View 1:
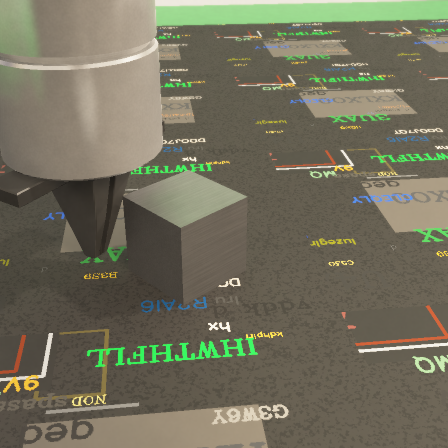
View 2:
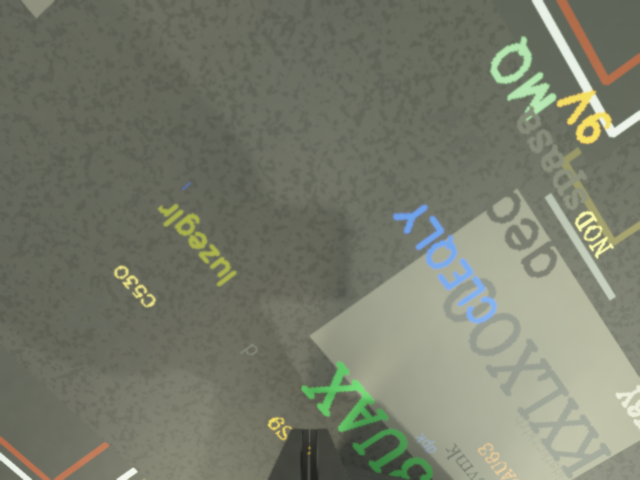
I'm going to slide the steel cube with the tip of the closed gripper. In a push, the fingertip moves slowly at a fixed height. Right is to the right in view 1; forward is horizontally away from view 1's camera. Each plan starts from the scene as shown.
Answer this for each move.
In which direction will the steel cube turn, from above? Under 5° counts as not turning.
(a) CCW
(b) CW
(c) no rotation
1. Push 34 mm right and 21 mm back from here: a
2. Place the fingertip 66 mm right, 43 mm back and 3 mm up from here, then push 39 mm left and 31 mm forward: b
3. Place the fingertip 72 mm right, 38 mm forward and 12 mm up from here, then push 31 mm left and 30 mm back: a
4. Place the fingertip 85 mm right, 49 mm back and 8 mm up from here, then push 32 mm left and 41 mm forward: a
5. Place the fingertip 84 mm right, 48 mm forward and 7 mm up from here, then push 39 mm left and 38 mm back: a
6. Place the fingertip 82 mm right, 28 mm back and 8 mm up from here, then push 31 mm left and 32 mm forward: a
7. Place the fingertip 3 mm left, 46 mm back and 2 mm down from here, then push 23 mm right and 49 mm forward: b
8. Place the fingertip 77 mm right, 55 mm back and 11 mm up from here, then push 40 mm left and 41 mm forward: b
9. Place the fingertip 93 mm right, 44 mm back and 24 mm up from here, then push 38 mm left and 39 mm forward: a
